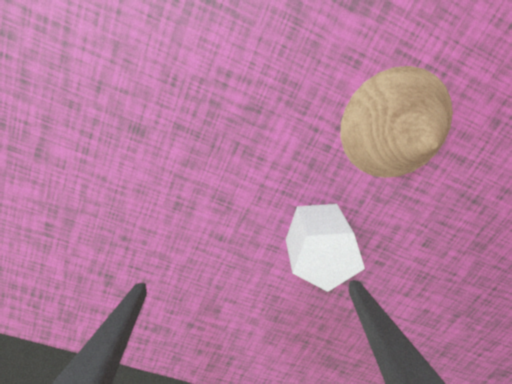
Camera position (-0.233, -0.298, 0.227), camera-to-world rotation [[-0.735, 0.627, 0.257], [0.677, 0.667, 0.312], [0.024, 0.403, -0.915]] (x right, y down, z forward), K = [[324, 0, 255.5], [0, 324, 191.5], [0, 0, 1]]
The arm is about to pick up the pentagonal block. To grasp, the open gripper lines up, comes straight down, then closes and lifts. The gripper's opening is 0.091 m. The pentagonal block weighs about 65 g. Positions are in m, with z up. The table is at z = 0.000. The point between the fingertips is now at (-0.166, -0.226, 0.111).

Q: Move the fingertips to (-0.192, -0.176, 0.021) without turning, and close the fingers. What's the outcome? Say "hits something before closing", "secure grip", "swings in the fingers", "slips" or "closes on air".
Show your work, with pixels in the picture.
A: Open fingertips: (258, 224) and (382, 224)
Their height above the table: 0.021 m
Way in: clear.
The fingers overlap it by 0.023 m from their tips.
Width at the pads: 0.036 m
Once gripped, the pads press on it about 20° from head-on.
Weight: about 65 g
Center of mass: (322, 243), 0.016 m horizontally from the middle of where it's gripped
The pads can hold that.
Answer: secure grip

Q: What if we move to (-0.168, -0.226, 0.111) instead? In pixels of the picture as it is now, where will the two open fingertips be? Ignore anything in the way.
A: (148, 286) and (350, 284)

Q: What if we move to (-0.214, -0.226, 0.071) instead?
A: (227, 186) and (399, 186)

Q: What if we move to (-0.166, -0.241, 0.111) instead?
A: (120, 268) and (329, 266)

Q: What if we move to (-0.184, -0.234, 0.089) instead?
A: (169, 228) and (355, 227)
